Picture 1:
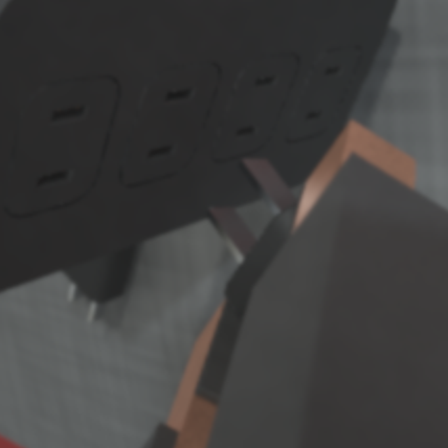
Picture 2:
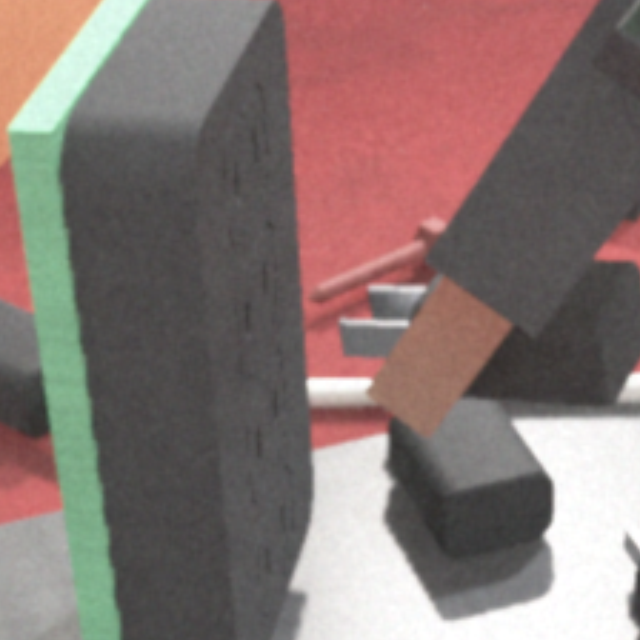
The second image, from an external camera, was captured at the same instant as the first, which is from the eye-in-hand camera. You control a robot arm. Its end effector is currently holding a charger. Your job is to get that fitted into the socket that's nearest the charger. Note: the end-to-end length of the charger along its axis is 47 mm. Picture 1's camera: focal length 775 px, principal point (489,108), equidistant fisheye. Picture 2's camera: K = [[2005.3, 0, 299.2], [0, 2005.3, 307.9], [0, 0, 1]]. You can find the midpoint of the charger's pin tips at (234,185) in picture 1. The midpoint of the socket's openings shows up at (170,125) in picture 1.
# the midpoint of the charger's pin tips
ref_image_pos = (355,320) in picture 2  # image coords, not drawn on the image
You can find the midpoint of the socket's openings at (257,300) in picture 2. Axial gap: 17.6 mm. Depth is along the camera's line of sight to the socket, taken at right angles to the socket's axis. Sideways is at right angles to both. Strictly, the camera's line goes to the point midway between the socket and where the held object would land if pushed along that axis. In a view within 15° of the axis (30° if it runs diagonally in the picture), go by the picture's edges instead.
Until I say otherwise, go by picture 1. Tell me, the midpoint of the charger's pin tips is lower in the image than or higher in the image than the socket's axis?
Lower

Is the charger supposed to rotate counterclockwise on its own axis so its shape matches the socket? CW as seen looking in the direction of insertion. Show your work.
Across its tip, its midline runs from (216,211) to (253,157)
Matched to the socket, that would run from (218,211) to (250,157)
So it's rolled about 5° clockwise
Final answer: Yes

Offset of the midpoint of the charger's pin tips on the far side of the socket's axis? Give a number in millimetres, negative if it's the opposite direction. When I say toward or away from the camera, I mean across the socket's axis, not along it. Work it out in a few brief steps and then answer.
Picture 1: tip at (234,185), socket at (170,125)
Picture 2: tip at (355,320), socket at (257,300)
Let g be the gap along the axis, d the offset away from picture 1's camera, and s the offset downward in picture 1
s ≈ 1.2 mm
In picture 1 it looks 15.9 mm out along the axis: 0.83 g + 0.56 d = 15.9
In picture 2 it looks 2.3 mm across the axis (down is positive): 1.0 d - 0.03 s = 2.3
Solving: g = 17.6 mm, d = 2.3 mm
Final answer: 2.3

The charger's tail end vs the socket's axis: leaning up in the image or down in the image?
Down
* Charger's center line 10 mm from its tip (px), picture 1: (263,225)
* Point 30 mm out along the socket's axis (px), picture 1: (282,215)
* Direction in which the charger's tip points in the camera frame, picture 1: [-0.66, -0.67, 0.34]
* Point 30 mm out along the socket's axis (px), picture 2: (430,312)
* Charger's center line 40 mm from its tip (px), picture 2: (583,331)
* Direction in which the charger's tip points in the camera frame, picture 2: [-0.90, -0.04, 0.44]
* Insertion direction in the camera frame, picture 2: [-0.97, -0.07, 0.22]
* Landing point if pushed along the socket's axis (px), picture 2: (254,313)
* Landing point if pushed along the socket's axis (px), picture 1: (172,134)
